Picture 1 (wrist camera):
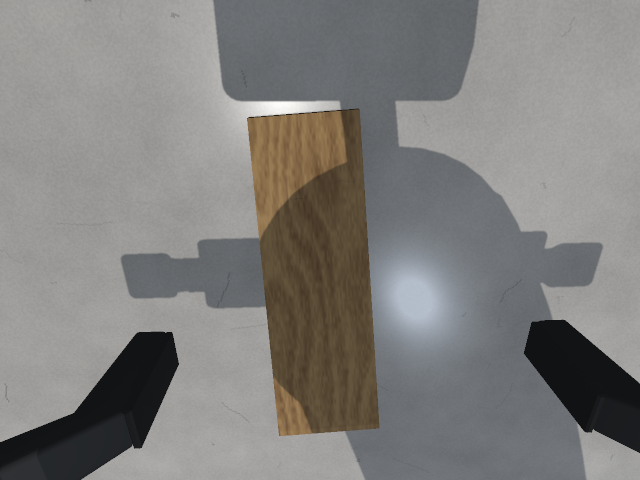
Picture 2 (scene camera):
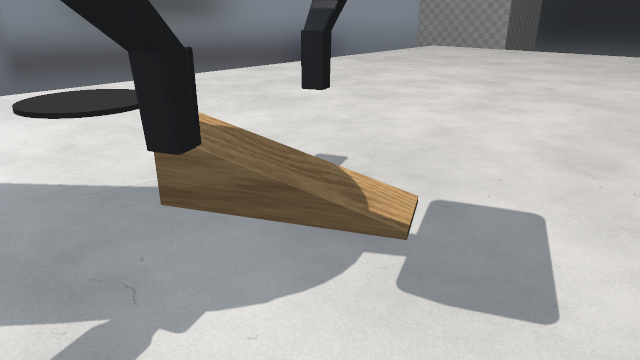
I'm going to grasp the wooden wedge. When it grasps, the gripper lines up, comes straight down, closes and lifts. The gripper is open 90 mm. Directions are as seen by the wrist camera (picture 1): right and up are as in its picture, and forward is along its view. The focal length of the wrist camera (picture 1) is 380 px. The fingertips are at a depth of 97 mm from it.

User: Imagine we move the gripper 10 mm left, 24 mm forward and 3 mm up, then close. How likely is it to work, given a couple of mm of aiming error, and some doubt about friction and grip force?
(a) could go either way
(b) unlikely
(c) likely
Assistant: c

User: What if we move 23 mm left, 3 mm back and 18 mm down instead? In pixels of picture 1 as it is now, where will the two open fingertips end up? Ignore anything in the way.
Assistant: (78, 424) and (442, 412)

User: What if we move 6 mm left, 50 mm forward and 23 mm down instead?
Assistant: (209, 370) and (441, 363)

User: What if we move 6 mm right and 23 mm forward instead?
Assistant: (224, 326) and (506, 318)

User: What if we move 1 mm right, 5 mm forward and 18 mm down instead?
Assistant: (186, 410) and (520, 399)

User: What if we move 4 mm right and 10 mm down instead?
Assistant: (192, 387) and (542, 375)

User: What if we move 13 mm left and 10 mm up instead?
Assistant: (125, 308) and (476, 298)

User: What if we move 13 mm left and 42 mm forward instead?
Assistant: (184, 315) and (430, 308)
